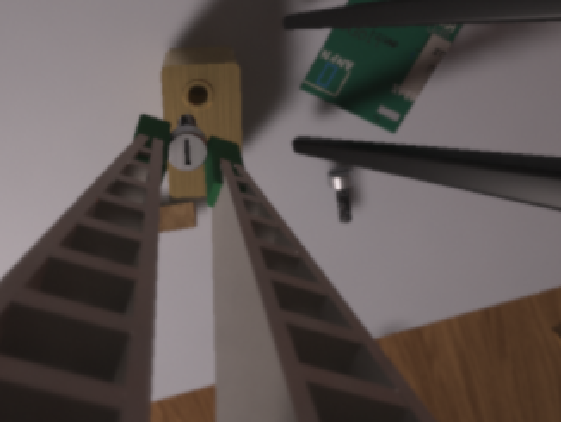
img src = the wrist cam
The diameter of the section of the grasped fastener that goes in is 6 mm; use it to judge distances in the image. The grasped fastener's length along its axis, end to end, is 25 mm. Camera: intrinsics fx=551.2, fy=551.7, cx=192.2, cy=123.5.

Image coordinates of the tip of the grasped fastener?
(187,122)

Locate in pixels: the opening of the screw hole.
(198,95)

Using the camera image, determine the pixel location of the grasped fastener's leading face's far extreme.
(187,131)

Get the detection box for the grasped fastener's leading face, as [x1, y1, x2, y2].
[177, 113, 196, 131]

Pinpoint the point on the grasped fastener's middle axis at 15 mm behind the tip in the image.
(187,139)

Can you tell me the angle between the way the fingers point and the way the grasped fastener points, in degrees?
0

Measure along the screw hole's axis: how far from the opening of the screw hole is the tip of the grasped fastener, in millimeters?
34.4 mm

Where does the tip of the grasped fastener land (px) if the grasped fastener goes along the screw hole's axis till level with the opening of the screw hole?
(188,93)

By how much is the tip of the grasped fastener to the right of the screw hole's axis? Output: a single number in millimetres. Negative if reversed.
-3.6

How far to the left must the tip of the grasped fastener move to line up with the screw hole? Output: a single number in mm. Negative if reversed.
-3.6

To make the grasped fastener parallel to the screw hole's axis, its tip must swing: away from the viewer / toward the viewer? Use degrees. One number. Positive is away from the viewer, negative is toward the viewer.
0

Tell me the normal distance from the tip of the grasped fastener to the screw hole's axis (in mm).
3.6
